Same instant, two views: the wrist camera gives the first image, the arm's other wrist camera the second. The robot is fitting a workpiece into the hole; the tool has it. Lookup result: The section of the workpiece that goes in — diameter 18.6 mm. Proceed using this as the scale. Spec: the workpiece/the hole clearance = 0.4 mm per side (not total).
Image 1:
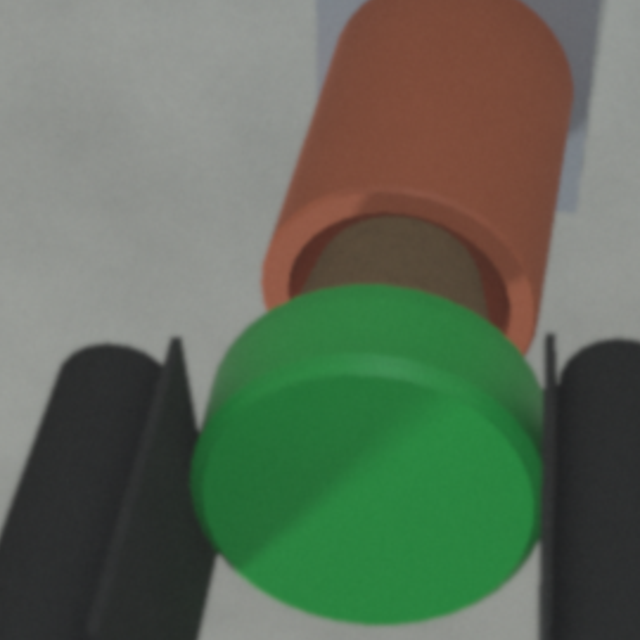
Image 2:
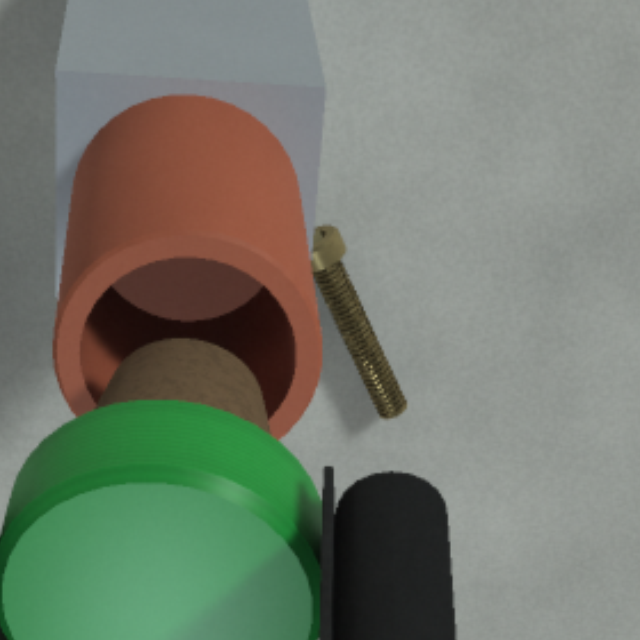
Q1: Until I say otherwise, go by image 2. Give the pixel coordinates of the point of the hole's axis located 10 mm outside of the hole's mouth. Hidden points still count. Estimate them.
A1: (189, 411)
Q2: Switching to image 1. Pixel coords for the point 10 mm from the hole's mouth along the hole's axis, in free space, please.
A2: (380, 379)
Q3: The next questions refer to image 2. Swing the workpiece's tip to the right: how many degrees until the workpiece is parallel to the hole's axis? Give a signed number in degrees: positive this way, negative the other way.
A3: -5
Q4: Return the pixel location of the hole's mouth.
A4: (188, 357)
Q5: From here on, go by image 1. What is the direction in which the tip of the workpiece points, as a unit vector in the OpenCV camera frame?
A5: [0.00, -0.64, 0.77]
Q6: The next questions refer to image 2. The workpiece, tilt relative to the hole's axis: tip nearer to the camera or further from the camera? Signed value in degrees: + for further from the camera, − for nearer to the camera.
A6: -5
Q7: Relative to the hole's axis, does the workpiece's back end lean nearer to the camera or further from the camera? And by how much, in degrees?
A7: 5 degrees further
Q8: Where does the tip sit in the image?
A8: (185, 406)
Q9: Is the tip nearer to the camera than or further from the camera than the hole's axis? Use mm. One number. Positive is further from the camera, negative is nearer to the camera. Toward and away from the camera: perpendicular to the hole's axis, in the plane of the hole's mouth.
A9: 3.7
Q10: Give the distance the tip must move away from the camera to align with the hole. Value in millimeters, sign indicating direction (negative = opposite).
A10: -3.7
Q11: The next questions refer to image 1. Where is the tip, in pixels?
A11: (397, 288)
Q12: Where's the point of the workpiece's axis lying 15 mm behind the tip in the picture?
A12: (383, 396)
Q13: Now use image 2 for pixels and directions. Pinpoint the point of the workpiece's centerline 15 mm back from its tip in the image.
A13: (171, 505)
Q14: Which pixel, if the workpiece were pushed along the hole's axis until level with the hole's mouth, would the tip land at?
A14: (185, 393)
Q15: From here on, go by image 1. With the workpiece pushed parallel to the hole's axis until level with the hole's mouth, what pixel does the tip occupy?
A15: (402, 271)
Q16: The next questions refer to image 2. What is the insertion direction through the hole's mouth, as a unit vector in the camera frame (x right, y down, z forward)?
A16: [-0.08, -0.57, 0.81]
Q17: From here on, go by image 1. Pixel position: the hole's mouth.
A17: (399, 304)
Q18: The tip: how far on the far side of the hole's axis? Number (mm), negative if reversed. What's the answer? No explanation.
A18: -3.6
